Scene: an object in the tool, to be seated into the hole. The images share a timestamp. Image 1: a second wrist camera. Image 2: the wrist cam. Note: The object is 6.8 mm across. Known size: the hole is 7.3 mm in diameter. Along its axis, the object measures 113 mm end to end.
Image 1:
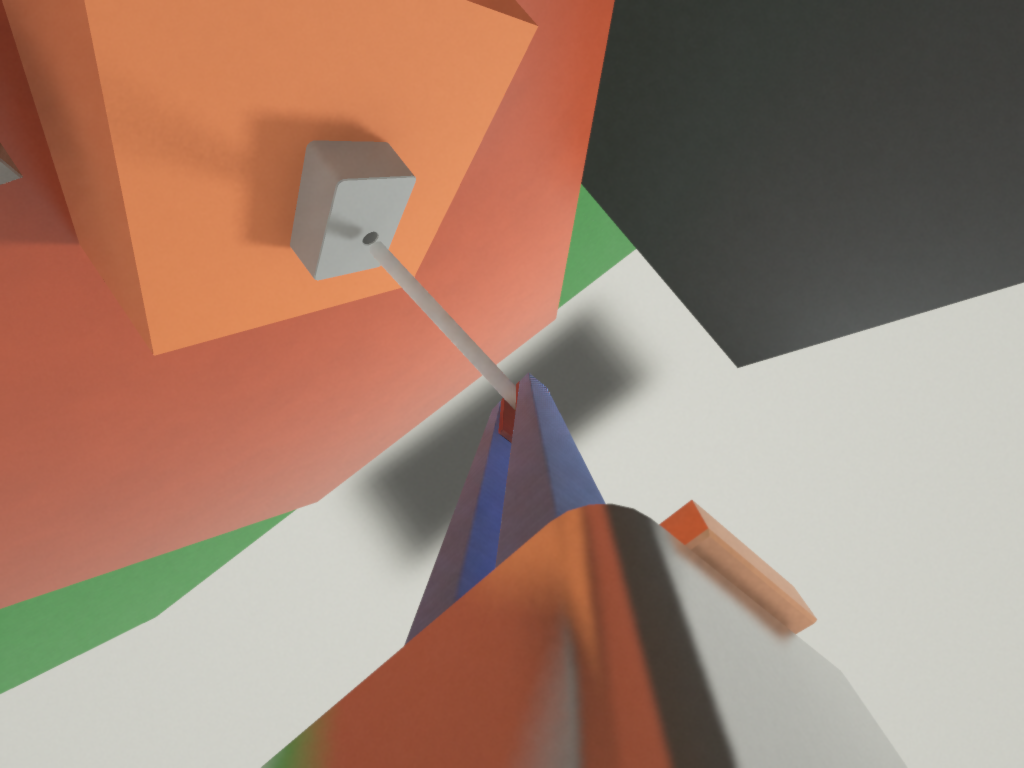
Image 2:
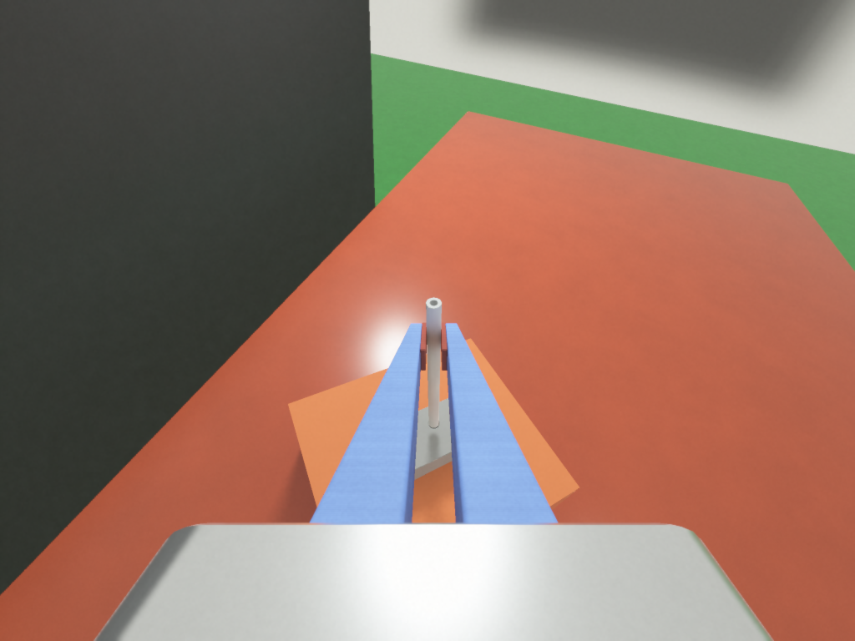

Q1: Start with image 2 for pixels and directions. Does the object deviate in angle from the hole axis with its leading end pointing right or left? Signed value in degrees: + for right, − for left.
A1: +5
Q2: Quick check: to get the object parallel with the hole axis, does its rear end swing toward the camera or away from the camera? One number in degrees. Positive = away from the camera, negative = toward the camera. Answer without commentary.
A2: +1
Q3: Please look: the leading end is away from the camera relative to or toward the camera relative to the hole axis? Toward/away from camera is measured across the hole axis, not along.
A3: toward
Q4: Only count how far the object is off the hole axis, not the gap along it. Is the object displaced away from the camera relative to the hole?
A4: No
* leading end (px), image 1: (375, 247)
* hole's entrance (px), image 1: (370, 238)
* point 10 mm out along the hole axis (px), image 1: (383, 256)
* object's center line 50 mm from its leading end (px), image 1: (452, 330)
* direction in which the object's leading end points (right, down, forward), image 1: [-0.68, -0.72, 0.14]
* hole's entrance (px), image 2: (433, 423)
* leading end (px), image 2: (433, 423)
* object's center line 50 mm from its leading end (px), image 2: (433, 382)
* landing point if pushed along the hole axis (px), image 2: (432, 427)
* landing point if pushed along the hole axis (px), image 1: (366, 235)
